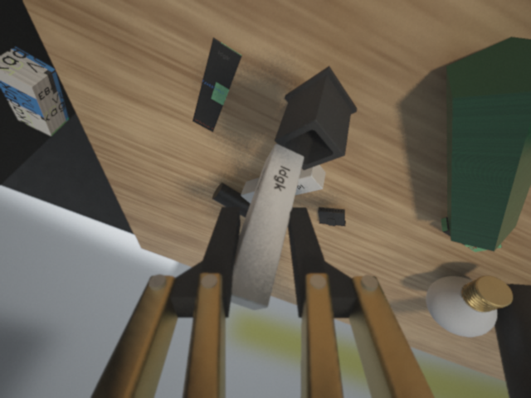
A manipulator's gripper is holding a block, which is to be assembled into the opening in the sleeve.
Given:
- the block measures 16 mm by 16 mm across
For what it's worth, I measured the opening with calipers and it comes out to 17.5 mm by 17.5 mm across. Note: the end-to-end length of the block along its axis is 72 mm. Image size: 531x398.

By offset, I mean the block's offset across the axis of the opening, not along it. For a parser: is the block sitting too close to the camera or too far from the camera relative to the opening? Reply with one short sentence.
It is too far from the camera.
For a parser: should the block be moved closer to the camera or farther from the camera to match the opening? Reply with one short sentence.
It should be moved closer to the camera.
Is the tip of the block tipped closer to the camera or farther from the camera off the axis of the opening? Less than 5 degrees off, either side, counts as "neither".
neither
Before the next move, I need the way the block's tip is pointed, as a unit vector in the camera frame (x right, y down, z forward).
[0.26, -0.81, 0.52]
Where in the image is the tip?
(284, 158)
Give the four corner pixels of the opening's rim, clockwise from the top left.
(283, 143), (313, 128), (334, 154), (304, 165)
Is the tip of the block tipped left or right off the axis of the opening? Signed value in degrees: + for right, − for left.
-1
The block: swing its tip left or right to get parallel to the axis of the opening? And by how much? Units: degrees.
Right, 1 degree
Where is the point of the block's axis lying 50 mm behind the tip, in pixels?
(257, 247)
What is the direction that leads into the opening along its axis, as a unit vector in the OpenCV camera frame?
[0.27, -0.82, 0.51]
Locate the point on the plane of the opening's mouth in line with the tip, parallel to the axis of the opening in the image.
(284, 158)
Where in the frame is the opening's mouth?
(308, 148)
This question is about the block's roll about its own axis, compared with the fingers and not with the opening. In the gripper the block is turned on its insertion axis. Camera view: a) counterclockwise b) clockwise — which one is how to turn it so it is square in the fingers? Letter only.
a
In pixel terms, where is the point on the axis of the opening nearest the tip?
(308, 149)
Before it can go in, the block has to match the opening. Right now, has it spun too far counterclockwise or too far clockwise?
counterclockwise
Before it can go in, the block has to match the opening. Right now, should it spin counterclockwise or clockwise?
clockwise
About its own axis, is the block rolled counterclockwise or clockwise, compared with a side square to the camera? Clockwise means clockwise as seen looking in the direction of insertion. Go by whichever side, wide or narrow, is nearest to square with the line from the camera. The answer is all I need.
Clockwise
